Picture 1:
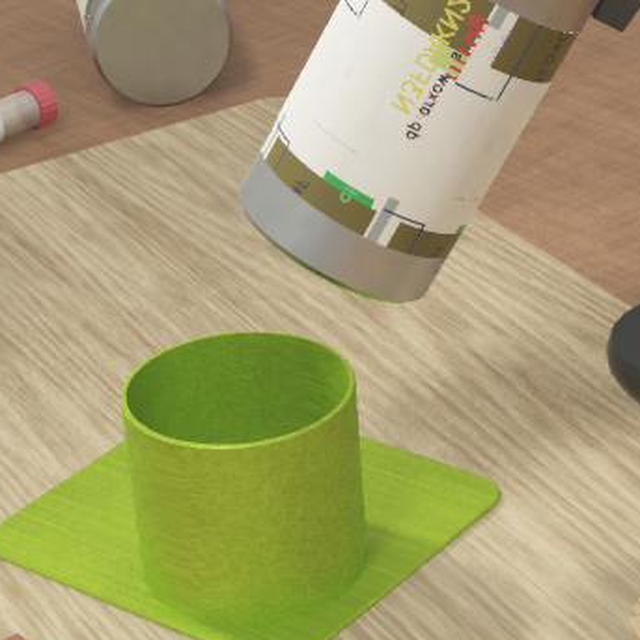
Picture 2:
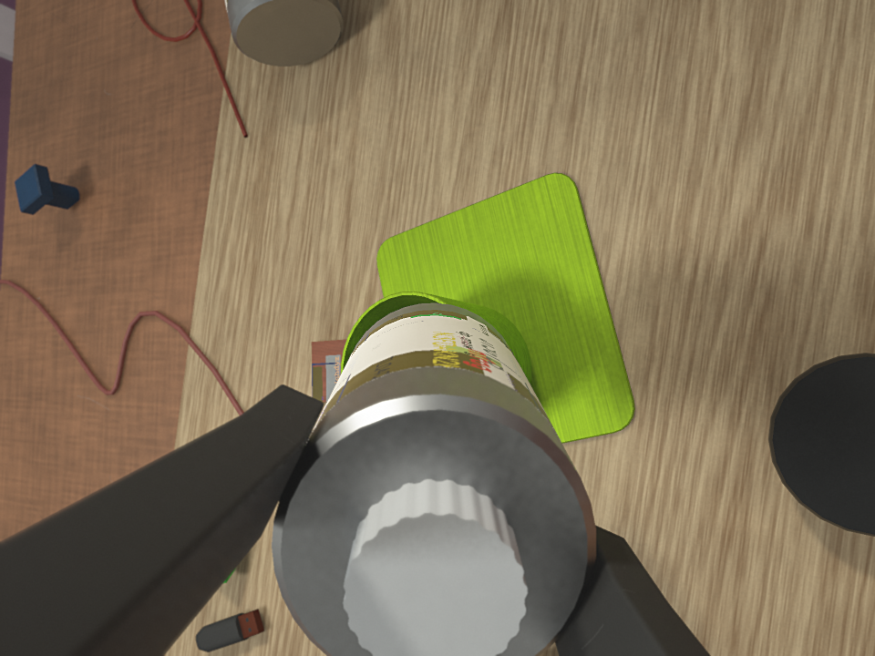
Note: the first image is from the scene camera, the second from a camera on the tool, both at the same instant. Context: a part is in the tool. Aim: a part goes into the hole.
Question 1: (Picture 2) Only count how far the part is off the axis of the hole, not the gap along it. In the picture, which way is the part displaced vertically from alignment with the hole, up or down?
Down
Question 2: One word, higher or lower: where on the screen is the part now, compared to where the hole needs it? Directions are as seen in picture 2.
lower
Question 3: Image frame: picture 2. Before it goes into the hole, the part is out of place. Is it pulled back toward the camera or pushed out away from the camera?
Pulled back
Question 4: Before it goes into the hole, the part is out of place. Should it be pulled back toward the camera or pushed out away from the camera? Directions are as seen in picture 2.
Pushed out
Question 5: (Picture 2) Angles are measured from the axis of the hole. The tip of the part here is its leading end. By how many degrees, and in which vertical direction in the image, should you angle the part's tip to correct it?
15° down
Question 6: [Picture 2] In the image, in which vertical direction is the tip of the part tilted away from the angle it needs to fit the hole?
Up
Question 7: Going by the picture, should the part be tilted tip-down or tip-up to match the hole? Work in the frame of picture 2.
tip-down
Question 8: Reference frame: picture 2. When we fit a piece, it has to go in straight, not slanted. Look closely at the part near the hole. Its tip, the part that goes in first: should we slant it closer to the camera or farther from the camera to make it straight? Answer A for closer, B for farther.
A
